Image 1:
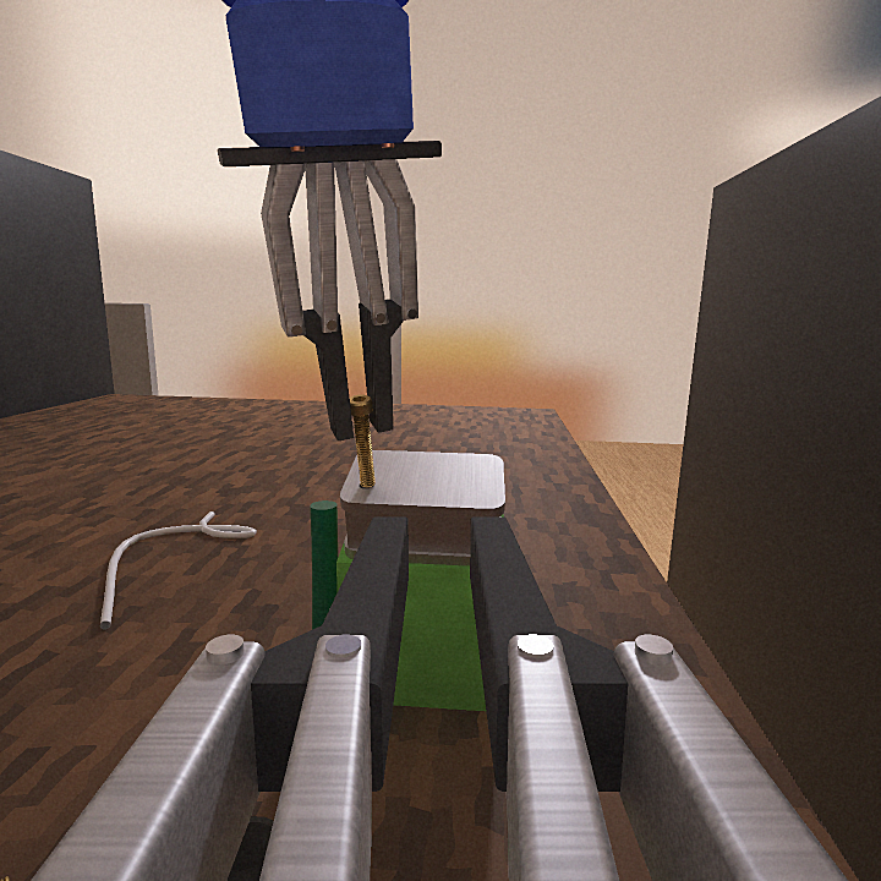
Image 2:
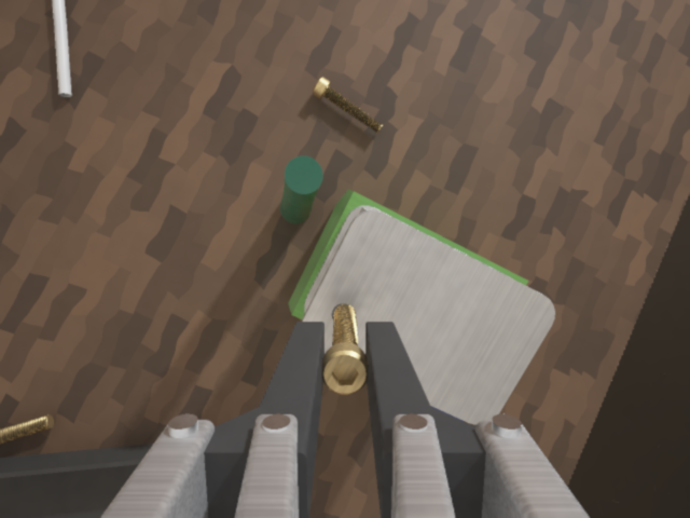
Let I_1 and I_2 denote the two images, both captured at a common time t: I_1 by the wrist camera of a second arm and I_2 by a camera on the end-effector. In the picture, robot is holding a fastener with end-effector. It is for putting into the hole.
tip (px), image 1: [367, 483]
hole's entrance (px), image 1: [366, 484]
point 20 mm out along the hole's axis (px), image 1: [364, 451]
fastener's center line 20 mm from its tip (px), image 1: [364, 451]
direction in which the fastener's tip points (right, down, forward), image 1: [0.03, 0.88, 0.47]
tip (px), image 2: [345, 313]
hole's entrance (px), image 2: [342, 314]
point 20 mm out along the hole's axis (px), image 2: [345, 333]
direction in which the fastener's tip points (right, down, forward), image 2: [0.00, -0.19, 0.98]
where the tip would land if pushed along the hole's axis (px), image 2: [344, 313]
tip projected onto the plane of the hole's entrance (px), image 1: [367, 484]

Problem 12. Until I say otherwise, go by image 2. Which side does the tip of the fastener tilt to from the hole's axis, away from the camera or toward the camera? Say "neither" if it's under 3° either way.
neither

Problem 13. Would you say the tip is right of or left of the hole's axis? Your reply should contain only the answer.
right

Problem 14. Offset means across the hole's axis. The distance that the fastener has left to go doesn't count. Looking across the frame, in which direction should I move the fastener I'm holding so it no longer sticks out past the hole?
To the left.

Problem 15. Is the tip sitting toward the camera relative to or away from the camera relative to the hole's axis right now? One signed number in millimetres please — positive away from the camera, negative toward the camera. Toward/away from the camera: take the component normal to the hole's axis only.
-0.2

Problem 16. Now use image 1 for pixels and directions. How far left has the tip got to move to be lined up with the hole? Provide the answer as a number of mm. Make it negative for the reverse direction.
0.7
